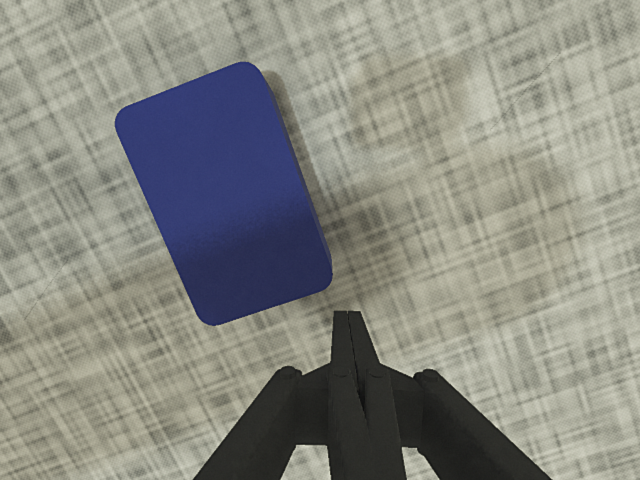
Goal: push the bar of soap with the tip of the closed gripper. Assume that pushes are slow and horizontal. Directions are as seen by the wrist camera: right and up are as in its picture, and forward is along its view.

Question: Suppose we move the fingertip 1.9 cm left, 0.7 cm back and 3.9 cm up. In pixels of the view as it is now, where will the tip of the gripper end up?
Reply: [302, 241]

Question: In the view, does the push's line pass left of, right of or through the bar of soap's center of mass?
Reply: Right of it

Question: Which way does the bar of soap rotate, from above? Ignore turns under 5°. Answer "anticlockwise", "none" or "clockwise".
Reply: anticlockwise

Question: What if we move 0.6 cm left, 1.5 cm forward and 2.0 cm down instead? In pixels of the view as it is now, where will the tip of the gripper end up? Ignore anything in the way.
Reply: [330, 363]
